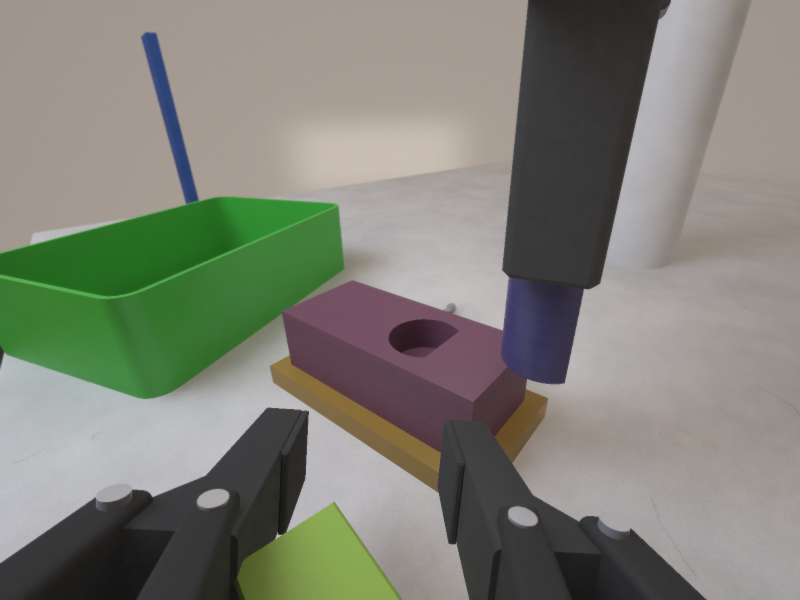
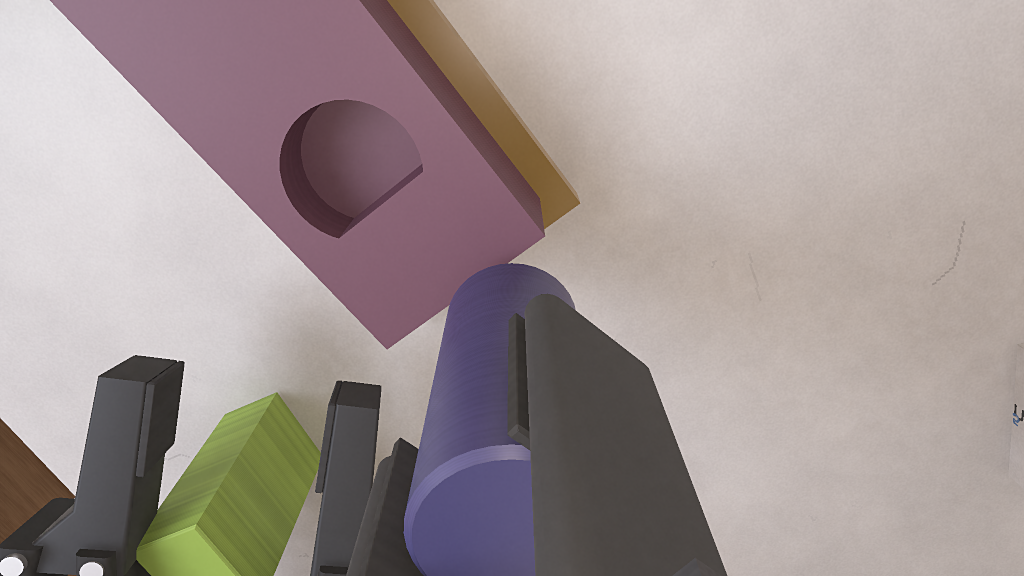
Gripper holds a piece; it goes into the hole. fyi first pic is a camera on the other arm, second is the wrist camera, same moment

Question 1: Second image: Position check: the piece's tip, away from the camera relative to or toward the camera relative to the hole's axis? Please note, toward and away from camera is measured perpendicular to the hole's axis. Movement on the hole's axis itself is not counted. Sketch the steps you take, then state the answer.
The second image: tip at (512, 321), hole at (351, 173)
The first image: tip at (543, 360), hole at (424, 336)
Let g be the gap along the axis, d the offset away from the second image's camera, and s the offset to the right in the second image
s ≈ 39.8 mm
In the second image it looks -0.3 mm out along the axis: 0.33 g + 0.84 d - 0.43 s = -0.3
In the first image it looks -7.4 mm out along the axis: 0.85 g - 0.52 d - 0.03 s = -7.4
Solving: g = 4.0 mm, d = 18.5 mm
=> away

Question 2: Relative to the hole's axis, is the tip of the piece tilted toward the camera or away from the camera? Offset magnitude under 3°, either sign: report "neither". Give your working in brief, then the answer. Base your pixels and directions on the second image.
If it were straight, the piece would be seen about 27° from end-on
It's seen about 27° from end-on
Its tail end leans 27 - 27 = 0°
=> neither

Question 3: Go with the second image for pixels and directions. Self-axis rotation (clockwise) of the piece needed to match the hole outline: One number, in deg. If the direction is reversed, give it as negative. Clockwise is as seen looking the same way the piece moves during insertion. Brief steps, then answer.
Across its tip, its midline runs from (476, 295) to (546, 346)
Matched to the hole, that would run from (483, 288) to (538, 352)
So it's rolled about 13° counterclockwise
=> +13

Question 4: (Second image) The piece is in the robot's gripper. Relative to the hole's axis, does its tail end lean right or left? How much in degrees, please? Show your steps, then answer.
Tip at (512, 321)
50 mm back along its center line: (512, 483)
If it were straight, that would be at (512, 483)
The difference has a component of 0.0 px right
At about 7.05 px/mm, that's 0.0 / 7.05 = 0.0 mm
Its tail end leans asin(0.0 / 50) = 0° that way
=> 0°

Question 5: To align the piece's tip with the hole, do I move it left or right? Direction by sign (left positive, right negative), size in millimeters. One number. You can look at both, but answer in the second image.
+39.8
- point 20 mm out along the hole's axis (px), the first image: (424, 289)
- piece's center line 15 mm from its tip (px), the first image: (549, 320)
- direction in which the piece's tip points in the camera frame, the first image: [0.03, 0.89, 0.45]
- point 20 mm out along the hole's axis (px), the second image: (324, 202)
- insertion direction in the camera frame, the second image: [0.00, -0.40, 0.92]
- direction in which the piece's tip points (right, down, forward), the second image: [0.00, -0.40, 0.92]
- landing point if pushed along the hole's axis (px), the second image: (512, 313)
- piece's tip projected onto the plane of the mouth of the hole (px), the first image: (541, 370)

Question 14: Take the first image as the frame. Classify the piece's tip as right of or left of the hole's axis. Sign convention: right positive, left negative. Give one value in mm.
+41.5

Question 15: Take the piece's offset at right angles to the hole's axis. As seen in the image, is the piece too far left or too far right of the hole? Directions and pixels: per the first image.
Too far right
